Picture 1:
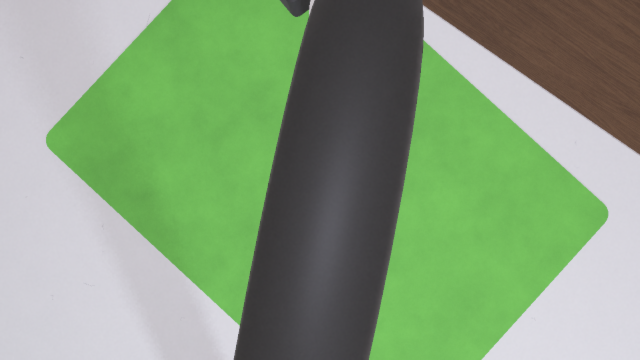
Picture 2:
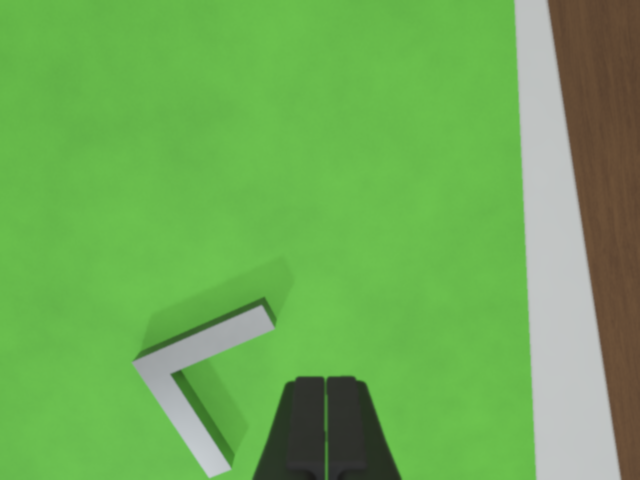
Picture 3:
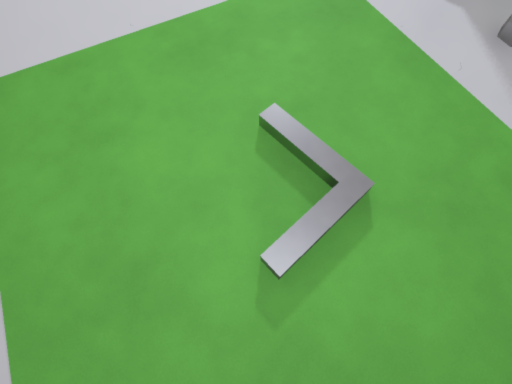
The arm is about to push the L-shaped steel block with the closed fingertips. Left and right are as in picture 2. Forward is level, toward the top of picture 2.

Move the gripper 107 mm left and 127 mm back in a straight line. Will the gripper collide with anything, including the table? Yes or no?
No
